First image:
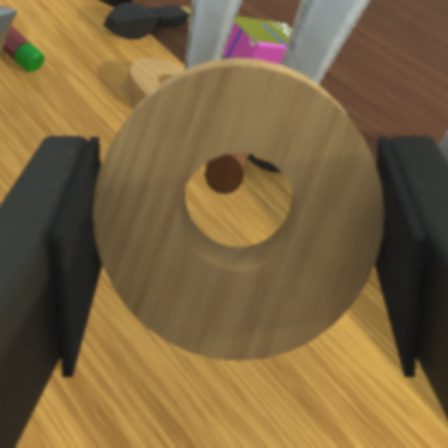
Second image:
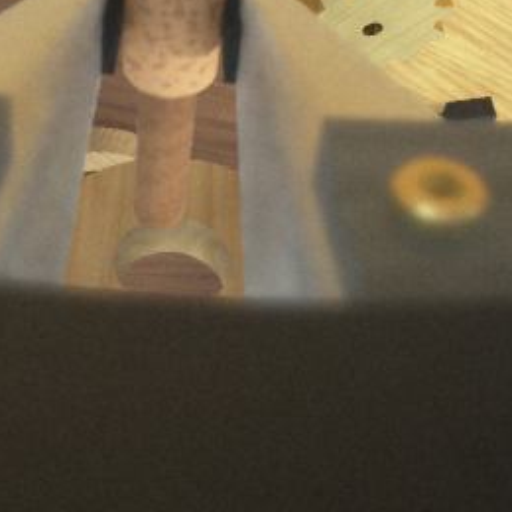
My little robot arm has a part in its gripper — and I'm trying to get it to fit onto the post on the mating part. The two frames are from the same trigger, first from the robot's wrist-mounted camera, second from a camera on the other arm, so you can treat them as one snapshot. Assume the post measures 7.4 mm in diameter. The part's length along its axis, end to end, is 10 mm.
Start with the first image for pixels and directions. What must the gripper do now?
It's lined up and straight, so push it straight on.
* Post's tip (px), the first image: (224, 174)
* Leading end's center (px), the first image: (238, 192)
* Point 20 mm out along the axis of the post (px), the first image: (220, 209)
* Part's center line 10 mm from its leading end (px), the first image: (238, 211)
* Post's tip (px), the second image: (159, 210)
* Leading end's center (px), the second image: (172, 260)
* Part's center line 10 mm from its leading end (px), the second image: (169, 295)
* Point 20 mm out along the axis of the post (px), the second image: (153, 285)
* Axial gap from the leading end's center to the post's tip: 11.2 mm
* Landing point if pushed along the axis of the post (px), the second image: (176, 216)
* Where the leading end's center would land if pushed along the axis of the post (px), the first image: (239, 173)
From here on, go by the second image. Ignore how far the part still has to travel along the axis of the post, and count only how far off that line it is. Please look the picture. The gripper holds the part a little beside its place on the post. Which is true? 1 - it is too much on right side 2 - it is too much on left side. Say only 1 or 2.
1
